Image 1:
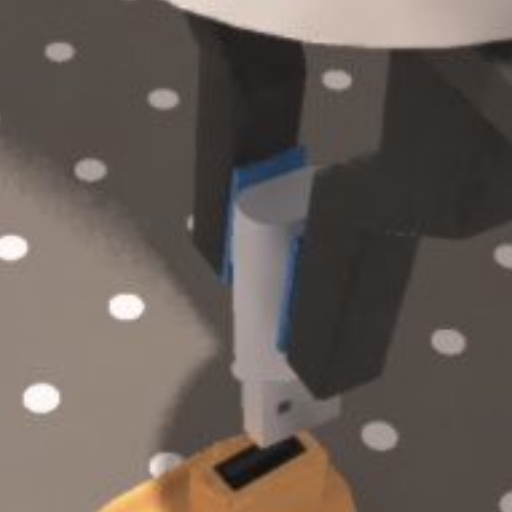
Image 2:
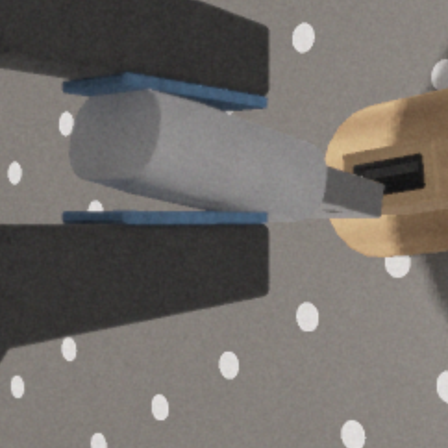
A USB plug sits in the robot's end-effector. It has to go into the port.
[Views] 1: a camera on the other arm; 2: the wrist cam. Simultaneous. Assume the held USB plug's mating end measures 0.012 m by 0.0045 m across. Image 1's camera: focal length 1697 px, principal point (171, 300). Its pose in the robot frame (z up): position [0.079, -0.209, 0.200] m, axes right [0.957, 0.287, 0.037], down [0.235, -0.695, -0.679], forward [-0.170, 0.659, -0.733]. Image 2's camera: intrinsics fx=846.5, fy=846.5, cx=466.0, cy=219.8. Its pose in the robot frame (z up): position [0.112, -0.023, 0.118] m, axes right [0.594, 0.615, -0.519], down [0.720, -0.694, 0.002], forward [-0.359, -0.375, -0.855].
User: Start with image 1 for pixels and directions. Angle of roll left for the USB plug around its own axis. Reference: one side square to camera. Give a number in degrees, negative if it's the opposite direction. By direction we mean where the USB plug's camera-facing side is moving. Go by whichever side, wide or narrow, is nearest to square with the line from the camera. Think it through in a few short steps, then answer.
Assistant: Across its tip, its midline runs from (252, 440) to (331, 405)
Square to the camera, that would run from (245, 422) to (339, 423)
So it's rolled about 33° right
Answer: -33
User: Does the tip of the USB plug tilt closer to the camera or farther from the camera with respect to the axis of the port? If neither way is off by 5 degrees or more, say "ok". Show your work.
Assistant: Tip at (292, 422)
30 mm back along its center line: (292, 233)
If it were straight, that would be at (315, 258)
The difference has a component of 24.5 px farther from the camera
At about 6.13 px/mm, that's 24.5 / 6.13 = 4.0 mm
Its tail end leans asin(4.0 / 30) = 8° that way, so its tip points closer to the camera
Answer: closer
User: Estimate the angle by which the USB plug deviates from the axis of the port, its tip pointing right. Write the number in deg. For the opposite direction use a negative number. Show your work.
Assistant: Tip at (292, 422)
30 mm back along its center line: (292, 233)
If it were straight, that would be at (315, 258)
The difference has a component of 26.1 px left
At about 8.7 px/mm, that's 26.1 / 8.7 = 3.0 mm
Its tail end leans asin(3.0 / 30) = 6° that way, so its tip points right
Answer: +6
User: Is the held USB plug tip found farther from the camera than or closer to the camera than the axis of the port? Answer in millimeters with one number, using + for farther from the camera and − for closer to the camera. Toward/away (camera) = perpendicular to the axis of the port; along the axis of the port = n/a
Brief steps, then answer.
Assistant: Image 1: tip at (292, 422), port at (260, 458)
Image 2: tip at (346, 202), port at (387, 176)
Let g be the gap along the axis, d the offset away from image 1's camera, and s the offset to the right in image 1
s ≈ 3.5 mm
In image 1 it looks 5.0 mm out along the axis: 0.61 g + 0.79 d - 0.01 s = 5.0
In image 2 it looks 5.1 mm out along the axis: 0.6 g - 0.44 d - 0.67 s = 5.1
Solving: g = 10.9 mm, d = -2.0 mm
Answer: -2.0
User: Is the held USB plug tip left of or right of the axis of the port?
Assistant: right
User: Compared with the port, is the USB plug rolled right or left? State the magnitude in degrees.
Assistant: left, 6 degrees
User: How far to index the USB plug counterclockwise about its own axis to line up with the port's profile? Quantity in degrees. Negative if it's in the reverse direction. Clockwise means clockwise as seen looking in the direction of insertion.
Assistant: +6
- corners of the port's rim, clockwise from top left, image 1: (211, 467), (285, 425), (309, 450), (234, 492)
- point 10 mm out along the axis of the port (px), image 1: (266, 411)
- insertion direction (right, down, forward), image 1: [-0.04, 0.68, 0.73]
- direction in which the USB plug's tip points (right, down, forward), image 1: [0.04, 0.78, 0.63]
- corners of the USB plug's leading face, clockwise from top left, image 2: (313, 186), (385, 184), (381, 219), (309, 219)
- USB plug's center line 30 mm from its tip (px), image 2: (159, 147)
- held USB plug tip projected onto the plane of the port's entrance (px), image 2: (396, 203)
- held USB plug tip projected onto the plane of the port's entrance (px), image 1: (284, 474)
